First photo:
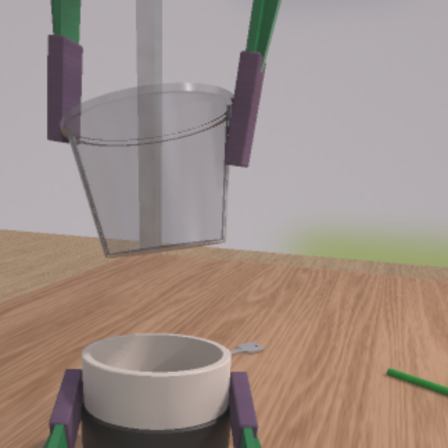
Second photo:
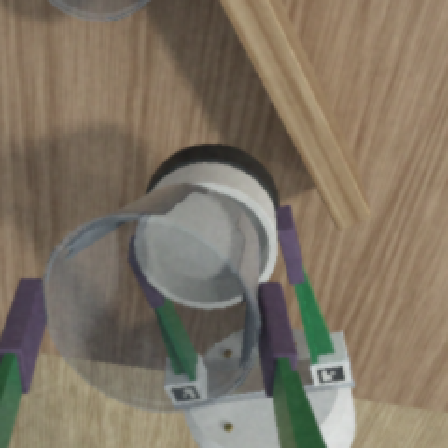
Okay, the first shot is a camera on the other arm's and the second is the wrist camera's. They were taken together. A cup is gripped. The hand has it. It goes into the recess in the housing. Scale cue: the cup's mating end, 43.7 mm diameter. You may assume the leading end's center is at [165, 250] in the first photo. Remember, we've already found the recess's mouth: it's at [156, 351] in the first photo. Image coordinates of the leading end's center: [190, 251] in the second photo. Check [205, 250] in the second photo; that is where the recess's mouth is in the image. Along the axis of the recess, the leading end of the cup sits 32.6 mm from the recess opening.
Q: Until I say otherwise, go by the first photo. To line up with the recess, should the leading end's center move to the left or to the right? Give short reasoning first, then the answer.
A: Leading end at [165, 250], recess at [156, 351]
Gap along the axis ≈ 32.6 mm
Pushed straight in, it lands at [164, 338]
Its miss has a component of 7.4 px to the right
Scale that way ≈ 2.71 px/mm
Offset = 7.4 / 2.71 = 2.7 mm
Answer: left

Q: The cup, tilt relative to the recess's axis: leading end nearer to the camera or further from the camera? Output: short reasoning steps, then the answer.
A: If it were straight, the cup would be seen about 85° from end-on
It's seen about 91° from end-on
Its back end leans 91 - 85 = 6° further from the camera, so its leading end points nearer to the camera
Answer: nearer

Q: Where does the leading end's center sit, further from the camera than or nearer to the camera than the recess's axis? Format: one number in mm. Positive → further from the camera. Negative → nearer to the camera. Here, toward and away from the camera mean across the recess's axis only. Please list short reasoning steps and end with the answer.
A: The first photo: leading end at [165, 250], recess at [156, 351]
The second photo: leading end at [190, 251], recess at [205, 250]
Let g be the gap along the axis, d the offset away from the first photo's camera, and s the offset to the right in the first photo
s ≈ 2.7 mm
In the first photo it looks 36.2 mm out along the axis: 0.96 g + 0.28 d = 36.2
In the second photo it looks 1.1 mm out along the axis: 0.49 g - 0.8 d - 0.34 s = 1.1
Solving: g = 32.6 mm, d = 17.5 mm
Answer: 17.5

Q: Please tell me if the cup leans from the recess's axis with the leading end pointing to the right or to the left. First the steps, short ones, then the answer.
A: Leading end at [165, 250]
30 mm back along its center line: [153, 159]
If it were straight, that would be at [166, 157]
The difference has a component of 12.9 px to the left
At about 2.95 px/mm, that's 12.9 / 2.95 = 4.4 mm
Its back end leans asin(4.4 / 30) = 8° that way, so its leading end points to the right
Answer: right
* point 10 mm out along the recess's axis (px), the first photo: [157, 323]
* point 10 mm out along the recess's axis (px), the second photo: [202, 263]
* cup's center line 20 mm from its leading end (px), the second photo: [172, 280]
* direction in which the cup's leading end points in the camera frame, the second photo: [0.28, -0.50, 0.82]
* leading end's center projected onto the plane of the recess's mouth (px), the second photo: [199, 205]

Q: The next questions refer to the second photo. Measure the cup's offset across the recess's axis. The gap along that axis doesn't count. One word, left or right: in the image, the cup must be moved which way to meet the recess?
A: right

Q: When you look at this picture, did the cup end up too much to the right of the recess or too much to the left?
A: left
